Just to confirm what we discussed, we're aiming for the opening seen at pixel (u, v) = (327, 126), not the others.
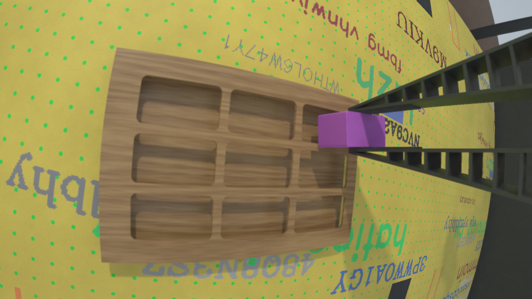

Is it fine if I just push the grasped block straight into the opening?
Not yet. Turn the grasped block 5° clockwise, as seen from its back end. Move the grasped block 3.8 mm toward the top of the picture and 8.2 mm nearer to the camera. Then slide it straight in.
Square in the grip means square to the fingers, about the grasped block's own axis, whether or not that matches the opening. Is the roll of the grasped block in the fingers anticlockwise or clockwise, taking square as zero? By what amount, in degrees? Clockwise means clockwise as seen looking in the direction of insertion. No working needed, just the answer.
0°
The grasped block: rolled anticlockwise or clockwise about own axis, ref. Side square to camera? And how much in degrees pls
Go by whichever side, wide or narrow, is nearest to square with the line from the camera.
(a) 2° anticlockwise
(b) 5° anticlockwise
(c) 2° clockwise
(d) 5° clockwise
d
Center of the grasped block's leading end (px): [339, 132]
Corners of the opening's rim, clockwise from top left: [303, 103], [350, 114], [349, 147], [300, 141]
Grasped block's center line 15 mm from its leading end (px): [358, 131]
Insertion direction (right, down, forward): [-0.48, 0.00, 0.88]
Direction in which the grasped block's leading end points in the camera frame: [-0.50, 0.00, 0.87]
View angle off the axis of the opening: 42°
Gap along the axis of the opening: 0.7 mm
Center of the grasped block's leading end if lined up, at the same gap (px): [328, 126]
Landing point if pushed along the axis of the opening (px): [338, 132]
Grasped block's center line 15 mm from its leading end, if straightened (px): [358, 130]
